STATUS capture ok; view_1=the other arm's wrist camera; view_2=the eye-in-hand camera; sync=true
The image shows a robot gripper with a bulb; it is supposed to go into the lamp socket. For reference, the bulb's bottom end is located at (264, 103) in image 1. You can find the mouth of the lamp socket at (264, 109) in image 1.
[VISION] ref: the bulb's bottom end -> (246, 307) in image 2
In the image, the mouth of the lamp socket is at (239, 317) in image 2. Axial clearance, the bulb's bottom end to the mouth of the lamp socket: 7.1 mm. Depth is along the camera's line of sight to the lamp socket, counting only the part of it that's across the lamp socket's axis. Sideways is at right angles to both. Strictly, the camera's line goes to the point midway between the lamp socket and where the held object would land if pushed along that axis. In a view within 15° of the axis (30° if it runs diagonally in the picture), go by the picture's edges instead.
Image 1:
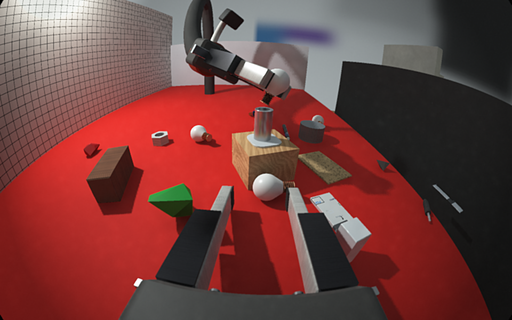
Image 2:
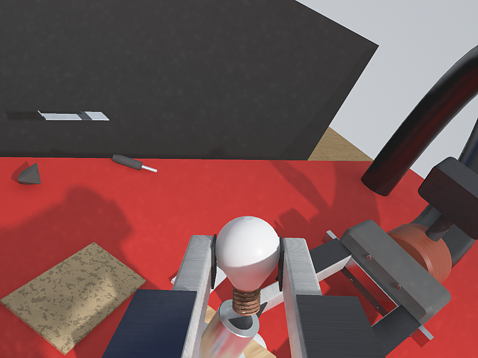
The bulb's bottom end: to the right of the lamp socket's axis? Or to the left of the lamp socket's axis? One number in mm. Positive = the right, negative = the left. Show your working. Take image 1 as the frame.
Leading end at (264, 103), lamp socket at (264, 109)
Gap along the axis ≈ 7.1 mm
Pushed straight in, it lands at (264, 109)
Its miss has a component of 0.0 px to the left
Scale that way ≈ 0.81 px/mm
Offset = 0.0 / 0.81 = 0.0 mm
Answer: 0.0
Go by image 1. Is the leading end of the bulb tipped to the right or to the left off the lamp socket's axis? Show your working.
Leading end at (264, 103)
30 mm back along its center line: (276, 82)
If it were straight, that would be at (266, 79)
The difference has a component of 10.7 px to the right
At about 0.84 px/mm, that's 10.7 / 0.84 = 12.7 mm
Its top leans asin(12.7 / 30) = 25° that way, so its leading end points to the left
Answer: left
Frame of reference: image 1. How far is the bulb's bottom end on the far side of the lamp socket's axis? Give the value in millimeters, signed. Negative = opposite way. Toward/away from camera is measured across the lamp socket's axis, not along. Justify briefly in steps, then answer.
Image 1: leading end at (264, 103), lamp socket at (264, 109)
Image 2: leading end at (246, 307), lamp socket at (239, 317)
Let g be the gap along the axis, d the offset away from image 1's camera, and s the offset to the right in image 1
s ≈ -0.1 mm
In image 1 it looks 6.9 mm out along the axis: 0.97 g + 0.25 d = 6.9
In image 2 it looks 5.3 mm out along the axis: 0.74 g - 0.61 d + 0.28 s = 5.3
Solving: g = 7.1 mm, d = -0.1 mm
Answer: -0.1
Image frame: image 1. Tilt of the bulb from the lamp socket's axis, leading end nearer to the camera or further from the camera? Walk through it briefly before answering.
If it were straight, the bulb would be seen about 77° from end-on
It's seen about 89° from end-on
Its top leans 89 - 77 = 12° further from the camera, so its leading end points nearer to the camera
Answer: nearer
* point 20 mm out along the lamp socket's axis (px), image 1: (265, 93)
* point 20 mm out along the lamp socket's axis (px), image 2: (257, 290)
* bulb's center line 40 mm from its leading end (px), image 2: (248, 233)
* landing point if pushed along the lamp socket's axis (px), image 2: (239, 317)
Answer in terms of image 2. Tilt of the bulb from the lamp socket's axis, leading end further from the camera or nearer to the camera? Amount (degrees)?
nearer, 1 degree
